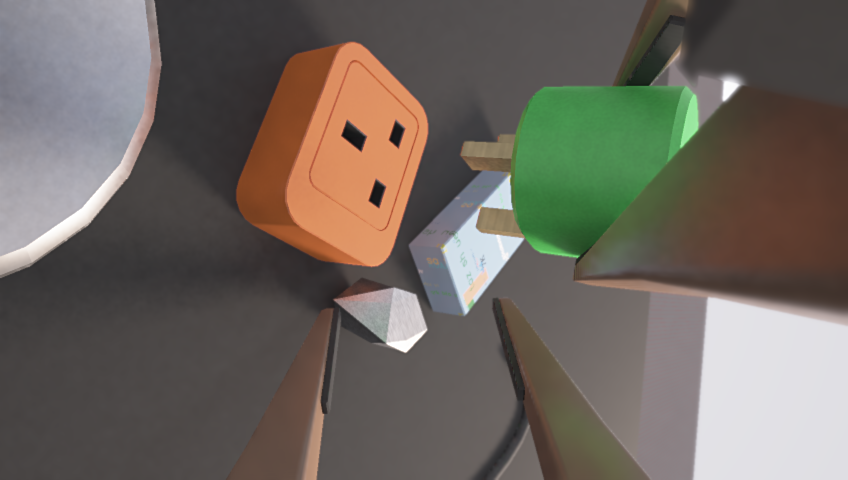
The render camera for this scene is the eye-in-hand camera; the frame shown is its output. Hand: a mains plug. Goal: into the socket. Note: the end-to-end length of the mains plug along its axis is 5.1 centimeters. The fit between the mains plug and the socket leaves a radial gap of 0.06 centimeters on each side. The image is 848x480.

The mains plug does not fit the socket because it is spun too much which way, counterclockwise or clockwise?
counterclockwise

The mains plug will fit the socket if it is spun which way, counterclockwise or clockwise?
clockwise

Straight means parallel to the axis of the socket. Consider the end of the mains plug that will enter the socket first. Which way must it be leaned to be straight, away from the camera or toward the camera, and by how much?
Away from the camera, 8°

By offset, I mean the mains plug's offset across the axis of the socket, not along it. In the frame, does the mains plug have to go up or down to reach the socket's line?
It has to go up in the frame.

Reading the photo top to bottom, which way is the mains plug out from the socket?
Toward the bottom

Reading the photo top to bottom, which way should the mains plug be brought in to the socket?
Toward the top

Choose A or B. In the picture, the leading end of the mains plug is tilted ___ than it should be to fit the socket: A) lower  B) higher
B

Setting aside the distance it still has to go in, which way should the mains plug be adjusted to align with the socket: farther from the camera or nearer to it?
Farther
